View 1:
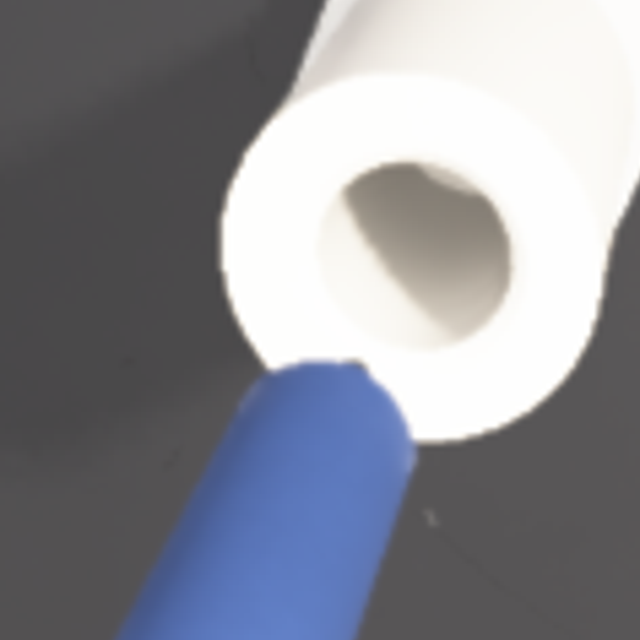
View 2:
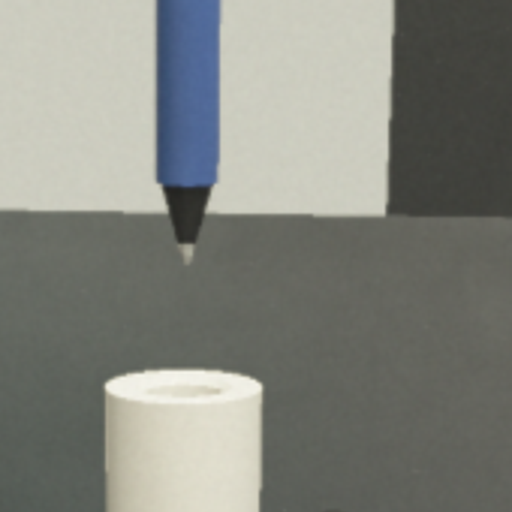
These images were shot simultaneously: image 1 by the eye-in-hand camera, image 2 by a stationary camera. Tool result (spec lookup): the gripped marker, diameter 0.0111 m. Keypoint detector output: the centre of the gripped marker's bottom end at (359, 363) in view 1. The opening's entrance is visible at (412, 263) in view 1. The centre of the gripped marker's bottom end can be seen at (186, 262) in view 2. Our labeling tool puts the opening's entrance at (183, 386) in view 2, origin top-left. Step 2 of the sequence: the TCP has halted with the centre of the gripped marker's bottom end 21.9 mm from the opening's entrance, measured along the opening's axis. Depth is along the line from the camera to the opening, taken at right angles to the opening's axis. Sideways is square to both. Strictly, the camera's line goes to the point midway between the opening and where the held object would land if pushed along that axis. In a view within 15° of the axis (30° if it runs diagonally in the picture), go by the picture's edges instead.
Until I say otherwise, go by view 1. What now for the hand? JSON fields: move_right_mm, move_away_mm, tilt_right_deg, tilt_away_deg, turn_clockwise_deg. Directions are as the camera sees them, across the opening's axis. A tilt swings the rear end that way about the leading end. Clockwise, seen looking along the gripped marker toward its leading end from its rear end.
{"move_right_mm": 0.7, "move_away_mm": 0.0, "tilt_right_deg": 0, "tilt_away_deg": 0, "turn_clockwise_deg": 0}
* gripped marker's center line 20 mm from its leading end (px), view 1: (307, 481)
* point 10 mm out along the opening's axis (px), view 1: (393, 308)
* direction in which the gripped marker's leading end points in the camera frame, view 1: [0.01, -0.49, 0.87]
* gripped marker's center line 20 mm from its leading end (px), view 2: (187, 145)
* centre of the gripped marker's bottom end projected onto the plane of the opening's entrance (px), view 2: (185, 386)
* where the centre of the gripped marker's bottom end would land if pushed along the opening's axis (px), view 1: (404, 259)
